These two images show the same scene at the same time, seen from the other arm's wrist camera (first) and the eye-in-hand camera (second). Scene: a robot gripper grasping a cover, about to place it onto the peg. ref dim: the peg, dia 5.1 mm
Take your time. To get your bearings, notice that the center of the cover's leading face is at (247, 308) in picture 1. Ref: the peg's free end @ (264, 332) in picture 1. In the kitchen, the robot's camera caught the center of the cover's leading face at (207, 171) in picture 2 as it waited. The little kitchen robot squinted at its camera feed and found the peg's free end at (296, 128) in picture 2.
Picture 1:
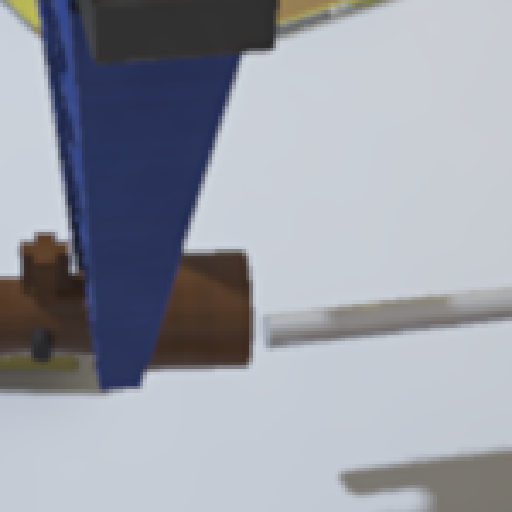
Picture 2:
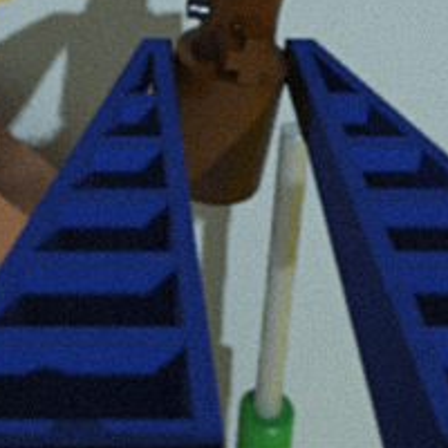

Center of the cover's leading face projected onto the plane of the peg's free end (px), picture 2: (205, 209)

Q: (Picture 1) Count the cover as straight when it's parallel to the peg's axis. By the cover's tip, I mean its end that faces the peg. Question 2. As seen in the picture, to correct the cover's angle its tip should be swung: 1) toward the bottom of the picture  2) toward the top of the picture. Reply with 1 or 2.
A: 2
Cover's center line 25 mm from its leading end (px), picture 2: (239, 19)
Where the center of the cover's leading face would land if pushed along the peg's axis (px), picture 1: (299, 302)
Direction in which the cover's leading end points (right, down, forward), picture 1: [1.00, -0.03, 0.02]
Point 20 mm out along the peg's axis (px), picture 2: (307, 21)
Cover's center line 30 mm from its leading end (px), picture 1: (12, 316)
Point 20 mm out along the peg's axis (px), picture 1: (127, 348)

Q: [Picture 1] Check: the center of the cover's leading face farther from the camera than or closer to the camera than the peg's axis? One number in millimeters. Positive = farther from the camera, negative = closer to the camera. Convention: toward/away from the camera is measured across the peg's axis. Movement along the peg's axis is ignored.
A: -25.3

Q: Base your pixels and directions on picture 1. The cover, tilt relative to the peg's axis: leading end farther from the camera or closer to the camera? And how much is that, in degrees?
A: Closer, 5°

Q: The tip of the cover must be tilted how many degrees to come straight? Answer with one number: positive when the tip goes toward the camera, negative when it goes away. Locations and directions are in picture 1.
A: -5°

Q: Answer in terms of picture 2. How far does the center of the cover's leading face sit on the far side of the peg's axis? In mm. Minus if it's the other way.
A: -22.3

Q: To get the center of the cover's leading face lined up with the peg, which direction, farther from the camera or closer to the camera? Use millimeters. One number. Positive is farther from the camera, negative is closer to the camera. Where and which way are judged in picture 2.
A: 22.3
